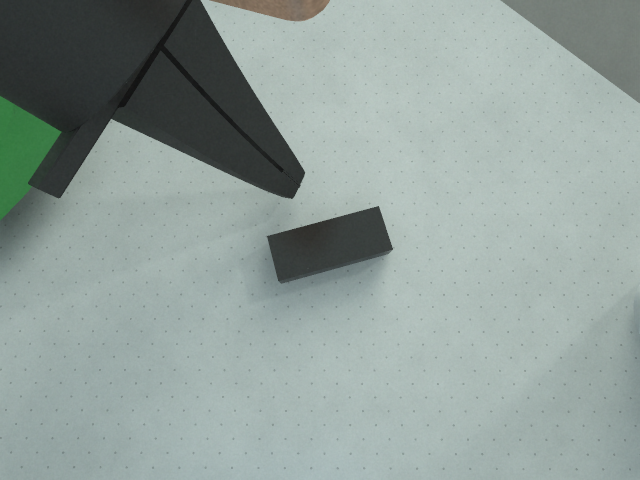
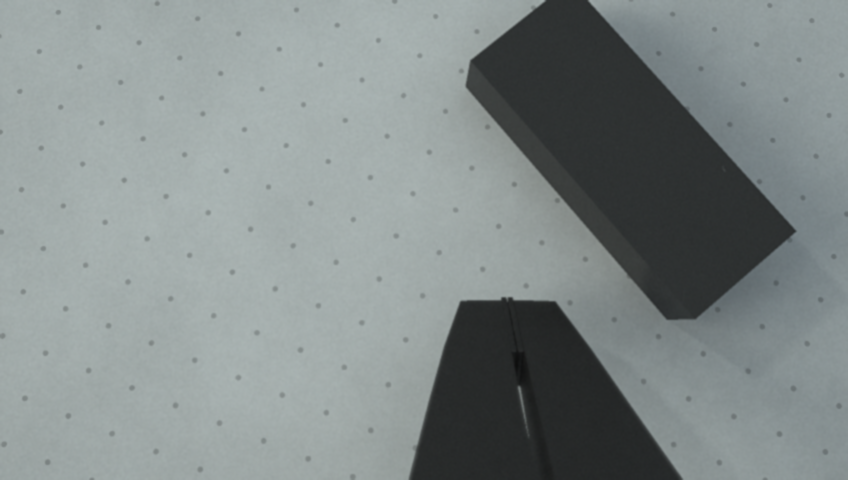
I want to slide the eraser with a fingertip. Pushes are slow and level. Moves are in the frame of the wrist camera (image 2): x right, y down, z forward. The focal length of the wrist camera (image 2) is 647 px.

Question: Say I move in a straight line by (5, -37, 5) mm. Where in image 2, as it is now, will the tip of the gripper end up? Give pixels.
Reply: (531, 104)

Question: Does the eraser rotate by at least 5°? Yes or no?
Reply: Yes
